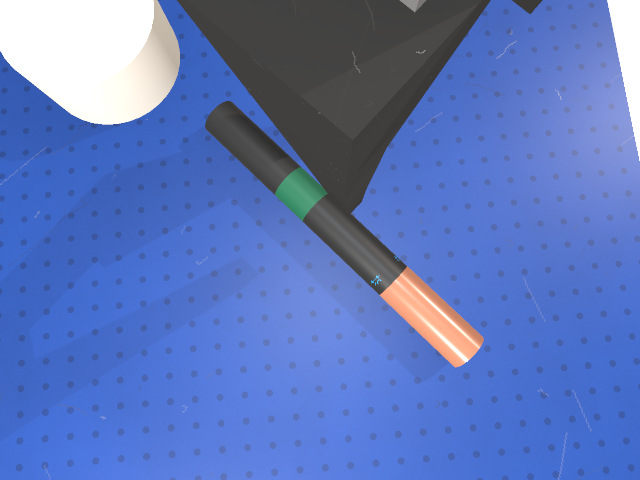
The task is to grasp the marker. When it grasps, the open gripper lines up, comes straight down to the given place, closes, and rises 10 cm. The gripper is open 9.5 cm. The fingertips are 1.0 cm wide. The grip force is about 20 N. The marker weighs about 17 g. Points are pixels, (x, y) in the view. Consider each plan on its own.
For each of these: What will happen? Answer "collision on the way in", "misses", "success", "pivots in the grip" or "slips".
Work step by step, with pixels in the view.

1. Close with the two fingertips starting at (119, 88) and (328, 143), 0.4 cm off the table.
Way in: a finger hits the cylinder at (78, 62).
Answer: collision on the way in

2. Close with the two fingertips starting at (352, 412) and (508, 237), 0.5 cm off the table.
Way in: clear.
The fingers overlap it by 1.2 cm from their tips.
Width at the pads: 1.5 cm
Once gripped, the pads press on it head-on.
Weight: about 17 g
Center of mass: (339, 229), 5.3 cm horizontally from the middle of where it's gripped
The pads can hold that.
Answer: success

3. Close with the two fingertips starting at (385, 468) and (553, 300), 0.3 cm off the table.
Way in: clear.
Between the pads: nothing. They close 0.5 cm to the side of it.
Answer: misses

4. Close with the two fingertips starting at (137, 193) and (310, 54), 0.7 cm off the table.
Way in: clear.
The fingers overlap it by 0.9 cm from their tips.
Width at the pads: 1.6 cm
Once gripped, the pads press on it head-on.
Weight: about 17 g
Center of mass: (339, 229), 6.8 cm horizontally from the middle of where it's gripped
The pads can hold that.
Answer: success

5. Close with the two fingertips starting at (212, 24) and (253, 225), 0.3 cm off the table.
Way in: clear.
The fingers overlap it by 1.3 cm from their tips.
They meet a corner or a slope.
That's too steep for friction to hold.
Answer: slips

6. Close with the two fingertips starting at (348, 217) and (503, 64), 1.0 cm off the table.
Way in: a finger hits the marker at (348, 230).
Answer: collision on the way in
